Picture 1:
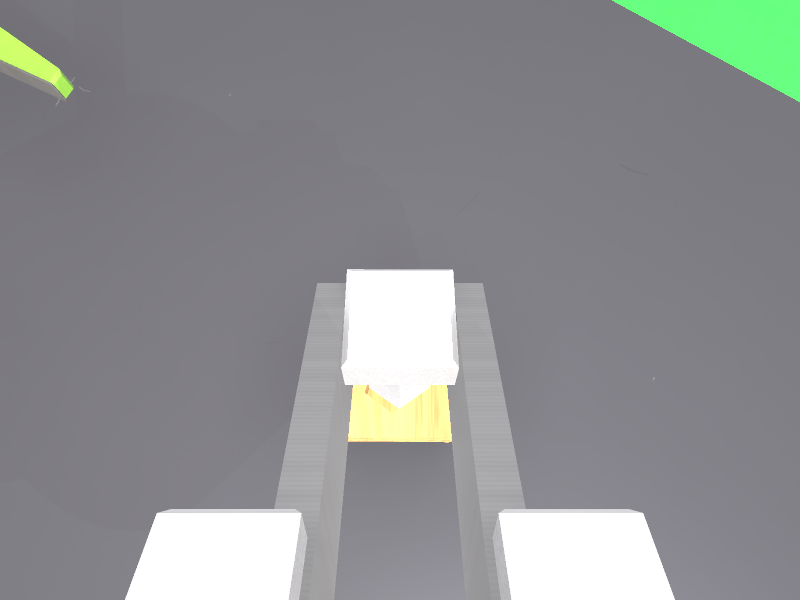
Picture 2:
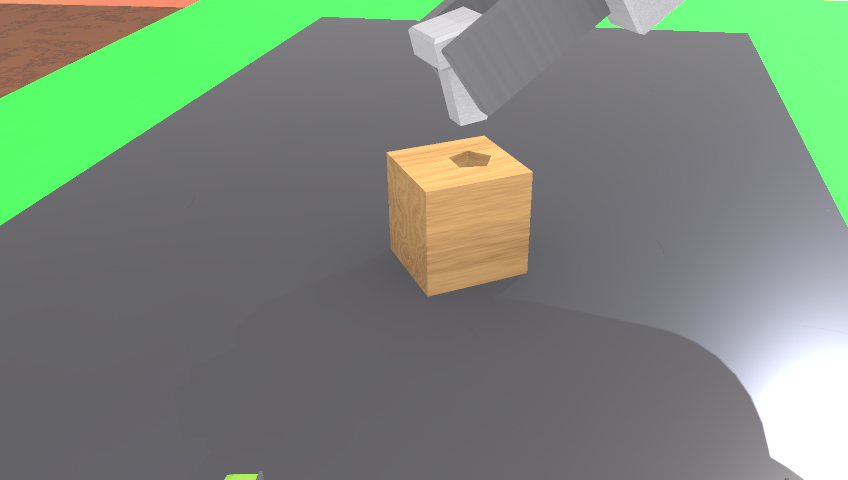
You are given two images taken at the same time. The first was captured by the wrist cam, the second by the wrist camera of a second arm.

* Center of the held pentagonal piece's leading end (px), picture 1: [399, 378]
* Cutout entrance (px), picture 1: [392, 383]
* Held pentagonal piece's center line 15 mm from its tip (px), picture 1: [399, 349]
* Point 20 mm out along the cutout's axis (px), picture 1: [391, 370]
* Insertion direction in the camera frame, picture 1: [0.00, 0.28, 0.96]
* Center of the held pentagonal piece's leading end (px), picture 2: [471, 115]
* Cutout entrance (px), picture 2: [470, 159]
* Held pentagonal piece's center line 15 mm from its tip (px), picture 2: [460, 69]
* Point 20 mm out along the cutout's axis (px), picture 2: [471, 97]
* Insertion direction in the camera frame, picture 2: [0.02, 0.88, 0.48]
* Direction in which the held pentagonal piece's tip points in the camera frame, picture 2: [0.24, 0.81, 0.54]
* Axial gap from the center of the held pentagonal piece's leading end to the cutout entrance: 14 mm
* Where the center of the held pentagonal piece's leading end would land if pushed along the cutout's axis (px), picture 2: [470, 157]
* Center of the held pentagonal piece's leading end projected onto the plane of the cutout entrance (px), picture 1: [399, 386]

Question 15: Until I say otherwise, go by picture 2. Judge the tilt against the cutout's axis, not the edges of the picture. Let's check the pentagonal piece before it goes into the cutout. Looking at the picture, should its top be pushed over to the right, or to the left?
Right

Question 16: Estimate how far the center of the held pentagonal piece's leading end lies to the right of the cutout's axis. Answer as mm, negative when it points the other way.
0

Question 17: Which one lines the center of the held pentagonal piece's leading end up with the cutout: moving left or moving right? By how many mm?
0 mm

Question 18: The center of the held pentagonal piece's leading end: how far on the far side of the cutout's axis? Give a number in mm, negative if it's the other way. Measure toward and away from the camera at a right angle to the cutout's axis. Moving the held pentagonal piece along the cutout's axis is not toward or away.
2

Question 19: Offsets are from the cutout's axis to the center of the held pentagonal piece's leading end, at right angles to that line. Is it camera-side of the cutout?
No.

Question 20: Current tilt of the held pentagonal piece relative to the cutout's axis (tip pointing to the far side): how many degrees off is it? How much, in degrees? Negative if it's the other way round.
6

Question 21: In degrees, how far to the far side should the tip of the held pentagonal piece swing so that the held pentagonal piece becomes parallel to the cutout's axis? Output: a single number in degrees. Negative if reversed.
-6
